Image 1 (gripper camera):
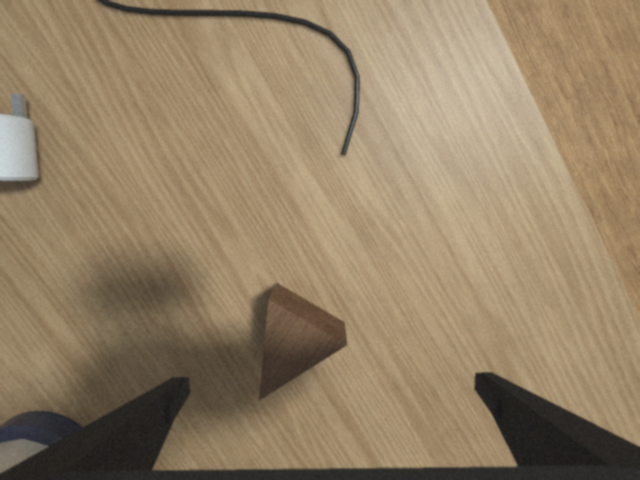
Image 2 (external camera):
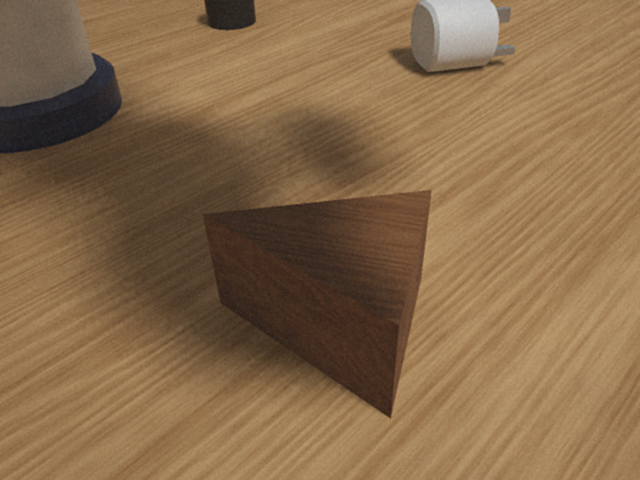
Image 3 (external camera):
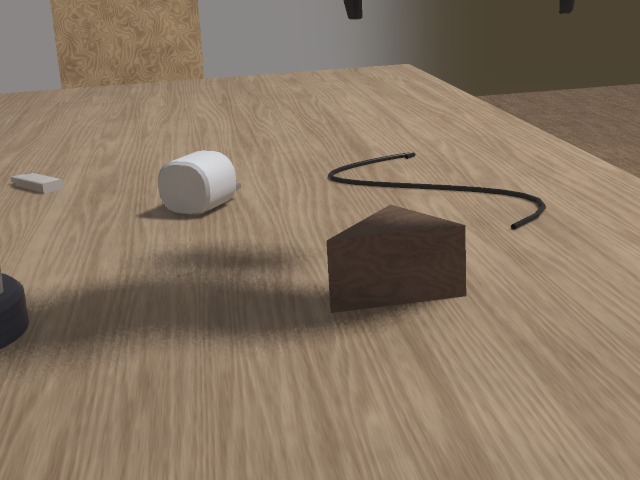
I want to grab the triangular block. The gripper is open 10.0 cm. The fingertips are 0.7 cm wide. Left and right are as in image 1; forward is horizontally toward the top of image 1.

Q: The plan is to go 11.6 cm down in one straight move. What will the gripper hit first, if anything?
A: Nothing
